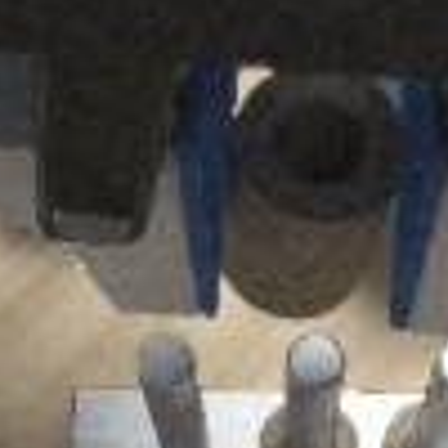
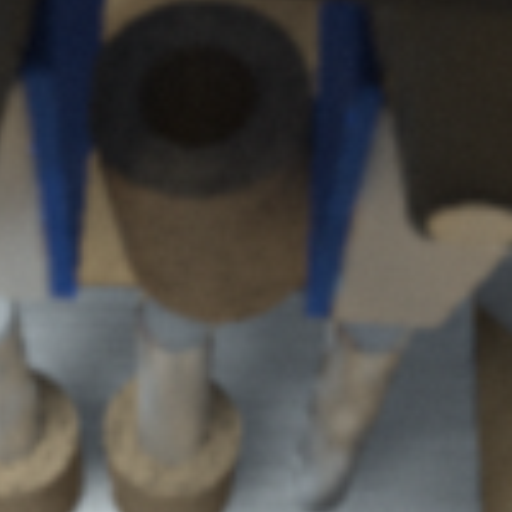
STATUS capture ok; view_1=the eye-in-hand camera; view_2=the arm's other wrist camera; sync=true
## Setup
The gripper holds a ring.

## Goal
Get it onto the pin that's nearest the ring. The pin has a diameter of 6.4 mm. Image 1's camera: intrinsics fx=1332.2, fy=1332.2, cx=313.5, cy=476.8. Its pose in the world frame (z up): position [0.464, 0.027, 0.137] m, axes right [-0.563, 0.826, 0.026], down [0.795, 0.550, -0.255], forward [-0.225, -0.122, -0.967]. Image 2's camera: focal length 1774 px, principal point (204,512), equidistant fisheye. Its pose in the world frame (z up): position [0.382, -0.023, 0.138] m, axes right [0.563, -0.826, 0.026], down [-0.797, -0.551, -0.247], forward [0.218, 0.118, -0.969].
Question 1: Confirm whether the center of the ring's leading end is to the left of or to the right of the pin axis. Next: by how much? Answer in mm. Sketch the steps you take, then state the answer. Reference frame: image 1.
Lower end at (291,251), pin at (316,359)
Gap along the axis ≈ 21.2 mm
Pushed straight on, it lands at (289,337)
Its miss has a component of 27.7 px to the left
Scale that way ≈ 9.66 px/mm
Offset = 27.7 / 9.66 = 2.9 mm
=> 2.9 mm left
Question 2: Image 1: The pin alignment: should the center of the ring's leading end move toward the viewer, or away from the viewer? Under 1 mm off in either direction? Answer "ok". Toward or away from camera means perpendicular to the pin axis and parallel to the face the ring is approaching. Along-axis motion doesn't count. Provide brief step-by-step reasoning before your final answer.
Image 1: lower end at (291,251), pin at (316,359)
Image 2: lower end at (220,234), pin at (176,312)
Let g be the gap along the axis, d the offset away from image 1's camera, and s the offset to the right in image 1
s ≈ -2.9 mm
In image 1 it looks 9.3 mm out along the axis: 0.34 g + 0.94 d + 0.03 s = 9.3
In image 2 it looks 5.3 mm out along the axis: 0.35 g - 0.93 d + 0.02 s = 5.3
Solving: g = 21.3 mm, d = 2.3 mm
=> Toward
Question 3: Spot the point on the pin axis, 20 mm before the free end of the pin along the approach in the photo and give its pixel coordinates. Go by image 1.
(322,283)
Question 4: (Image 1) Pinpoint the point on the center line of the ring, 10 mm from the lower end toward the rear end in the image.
(305,201)
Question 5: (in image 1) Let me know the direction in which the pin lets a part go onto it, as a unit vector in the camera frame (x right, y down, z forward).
[-0.03, 0.25, 0.97]
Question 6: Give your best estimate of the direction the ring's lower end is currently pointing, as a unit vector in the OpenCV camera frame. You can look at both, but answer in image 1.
[-0.13, 0.25, 0.96]
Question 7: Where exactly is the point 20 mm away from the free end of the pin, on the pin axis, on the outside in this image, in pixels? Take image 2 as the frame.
(179,208)
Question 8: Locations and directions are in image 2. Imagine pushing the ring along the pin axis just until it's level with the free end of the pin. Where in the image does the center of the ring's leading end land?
(211,341)
